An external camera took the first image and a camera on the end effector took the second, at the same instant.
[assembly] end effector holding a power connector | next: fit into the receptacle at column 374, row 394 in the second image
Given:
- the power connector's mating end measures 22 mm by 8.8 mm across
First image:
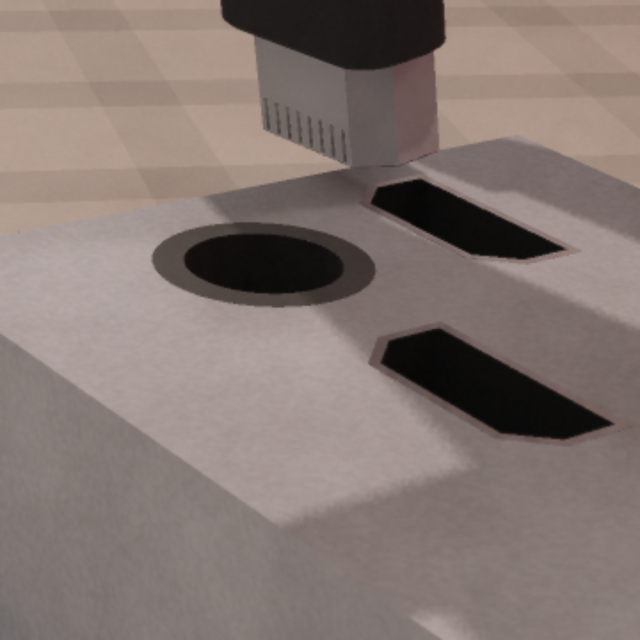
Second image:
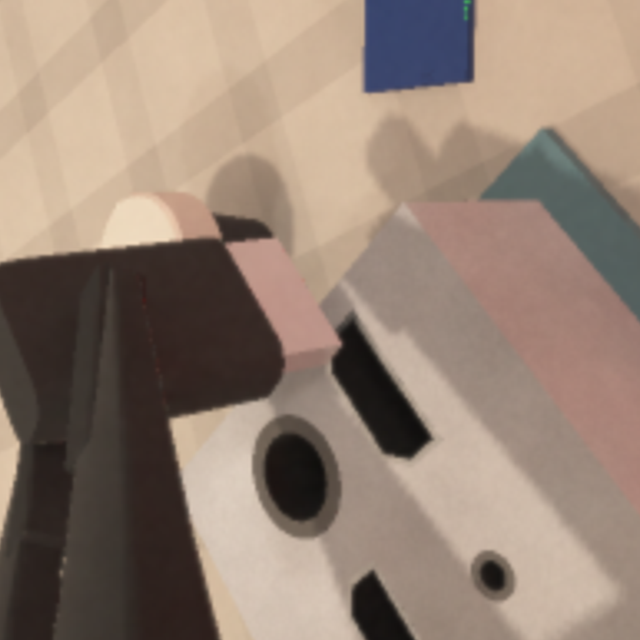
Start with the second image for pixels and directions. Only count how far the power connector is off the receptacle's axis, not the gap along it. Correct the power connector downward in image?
Yes

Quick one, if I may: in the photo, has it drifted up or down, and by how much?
Up, 15.4 mm

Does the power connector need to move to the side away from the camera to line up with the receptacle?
No

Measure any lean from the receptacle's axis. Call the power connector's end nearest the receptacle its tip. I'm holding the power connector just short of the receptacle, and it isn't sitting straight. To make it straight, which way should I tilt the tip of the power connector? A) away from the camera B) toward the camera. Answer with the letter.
A

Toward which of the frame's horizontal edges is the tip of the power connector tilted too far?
Toward the top edge

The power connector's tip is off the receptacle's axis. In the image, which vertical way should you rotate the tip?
Down
